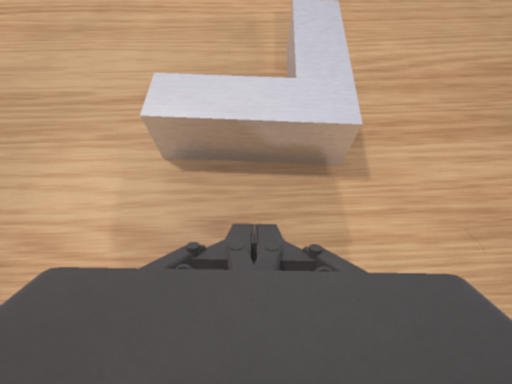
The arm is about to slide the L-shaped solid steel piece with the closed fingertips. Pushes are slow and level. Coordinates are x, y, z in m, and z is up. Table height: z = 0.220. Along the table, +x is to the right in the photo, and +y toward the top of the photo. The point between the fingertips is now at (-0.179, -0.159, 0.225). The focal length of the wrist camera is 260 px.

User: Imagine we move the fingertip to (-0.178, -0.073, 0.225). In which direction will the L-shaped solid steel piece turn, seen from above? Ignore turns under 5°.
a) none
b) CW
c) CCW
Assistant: b
